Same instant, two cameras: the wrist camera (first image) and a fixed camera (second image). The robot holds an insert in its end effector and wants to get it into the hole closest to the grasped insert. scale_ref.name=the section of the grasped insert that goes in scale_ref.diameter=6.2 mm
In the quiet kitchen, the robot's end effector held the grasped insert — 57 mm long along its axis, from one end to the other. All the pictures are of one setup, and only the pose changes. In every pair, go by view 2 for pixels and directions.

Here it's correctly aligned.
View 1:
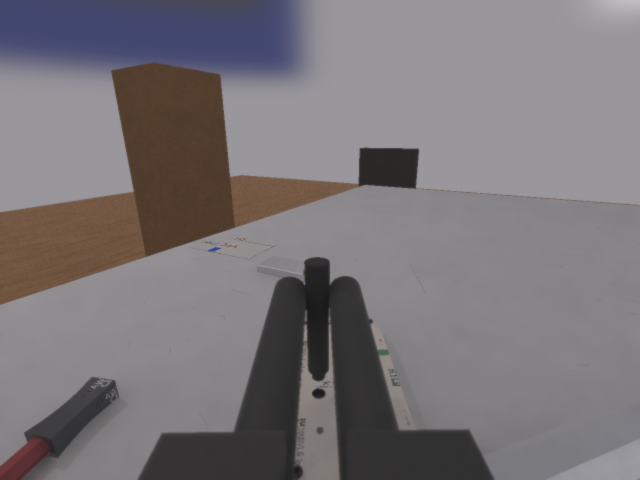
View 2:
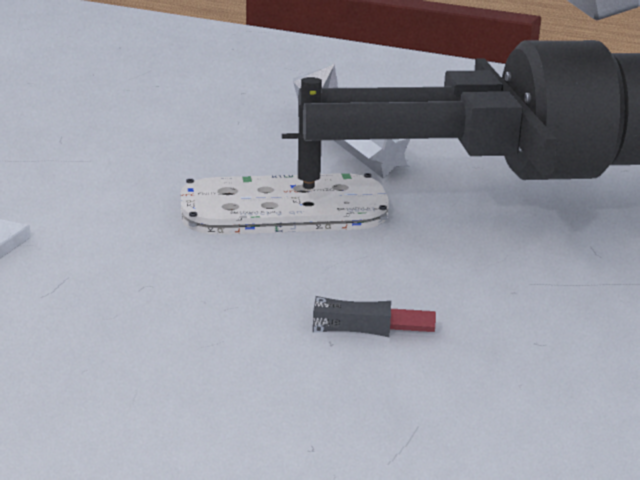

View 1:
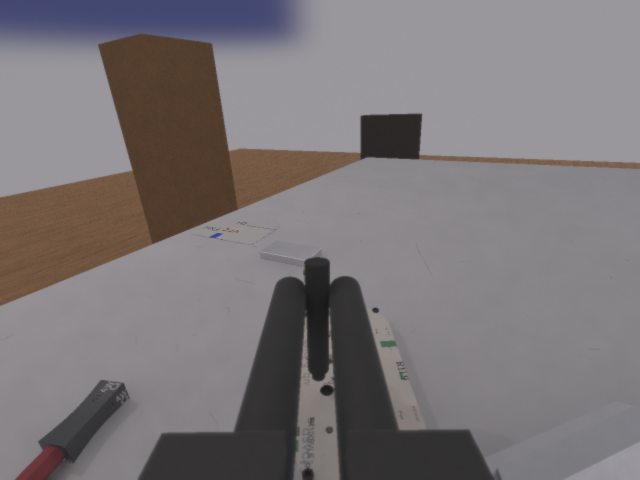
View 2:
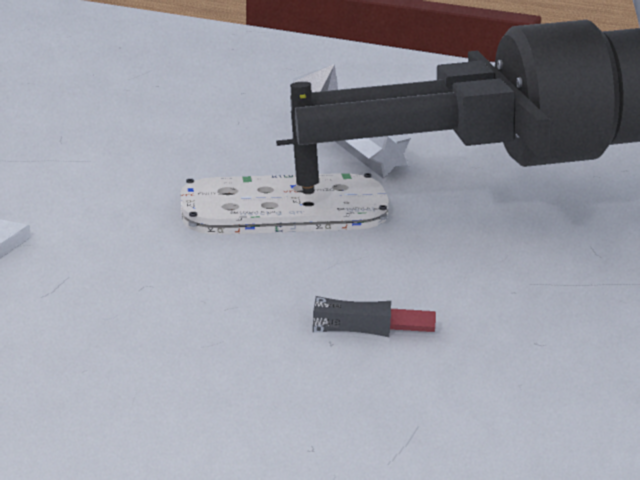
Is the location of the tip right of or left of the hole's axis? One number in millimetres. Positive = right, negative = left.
0
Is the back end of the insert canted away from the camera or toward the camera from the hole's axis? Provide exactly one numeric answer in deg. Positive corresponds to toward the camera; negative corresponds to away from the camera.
-2
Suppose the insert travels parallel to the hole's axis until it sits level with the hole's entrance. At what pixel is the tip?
[308, 206]
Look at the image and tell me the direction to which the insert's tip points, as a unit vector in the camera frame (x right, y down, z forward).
[0.06, 0.91, 0.41]

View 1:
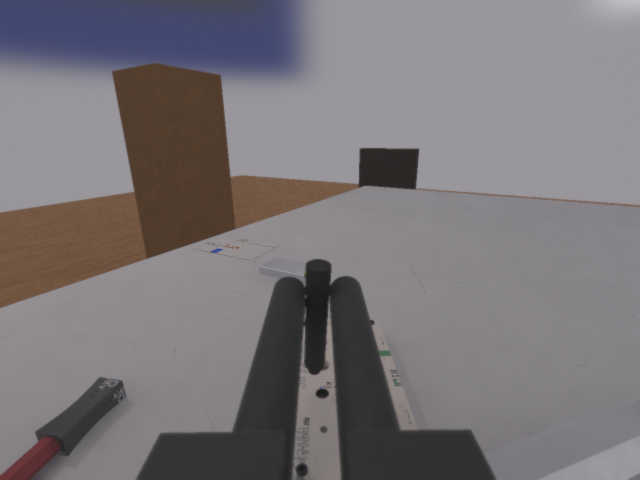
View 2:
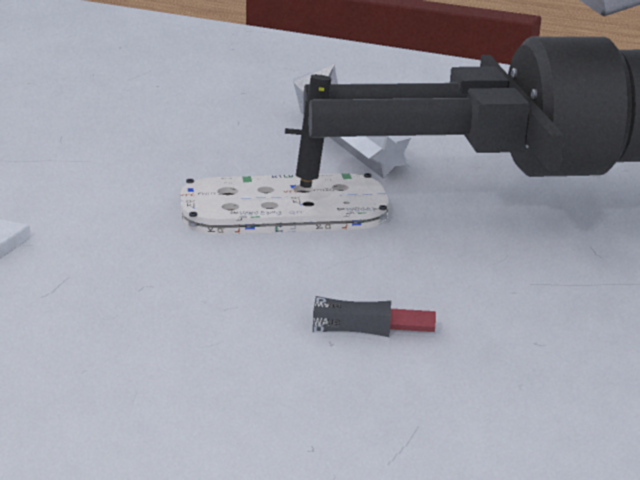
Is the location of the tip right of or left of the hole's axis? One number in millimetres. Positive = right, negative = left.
-2
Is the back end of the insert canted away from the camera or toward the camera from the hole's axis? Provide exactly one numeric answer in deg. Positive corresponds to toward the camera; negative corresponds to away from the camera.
-4
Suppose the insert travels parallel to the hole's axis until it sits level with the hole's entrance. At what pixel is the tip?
[305, 207]
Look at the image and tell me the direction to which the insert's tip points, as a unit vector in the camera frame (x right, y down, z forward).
[-0.14, 0.91, 0.38]

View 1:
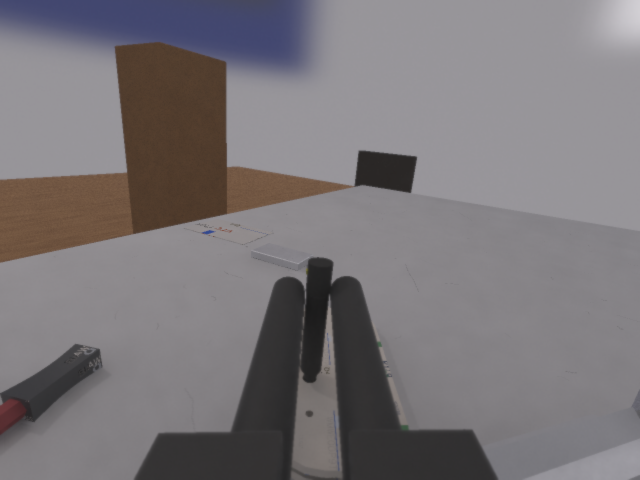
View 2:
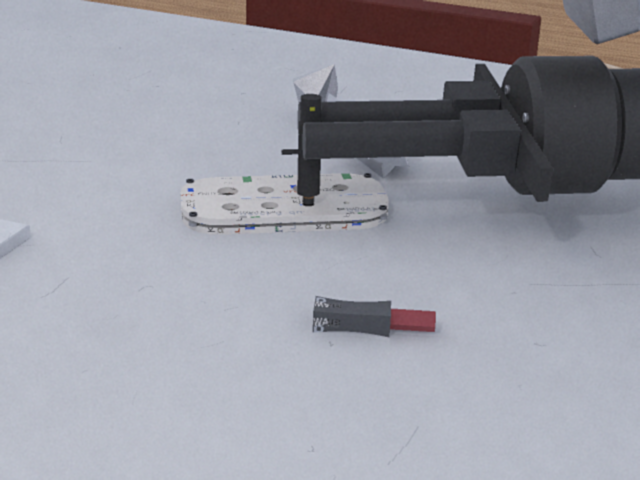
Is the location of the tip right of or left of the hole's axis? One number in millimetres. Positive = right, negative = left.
0
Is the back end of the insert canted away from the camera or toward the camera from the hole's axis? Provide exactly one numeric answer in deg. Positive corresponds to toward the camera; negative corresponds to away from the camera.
0
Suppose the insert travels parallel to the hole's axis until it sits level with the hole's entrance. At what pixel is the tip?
[308, 204]
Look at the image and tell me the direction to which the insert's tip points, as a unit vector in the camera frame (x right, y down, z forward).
[-0.03, 0.90, 0.44]
